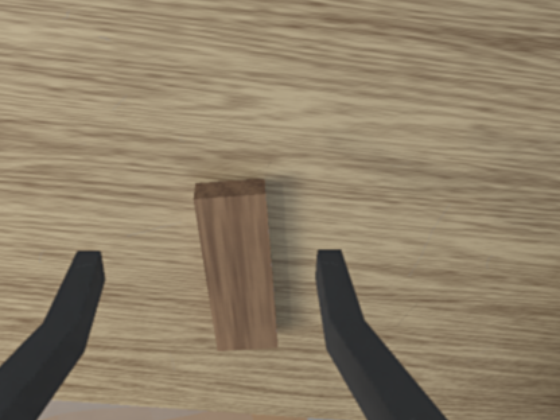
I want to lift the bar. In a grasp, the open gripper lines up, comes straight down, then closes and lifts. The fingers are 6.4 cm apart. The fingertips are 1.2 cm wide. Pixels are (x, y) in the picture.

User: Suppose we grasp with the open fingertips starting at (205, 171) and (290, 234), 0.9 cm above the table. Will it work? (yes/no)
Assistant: no
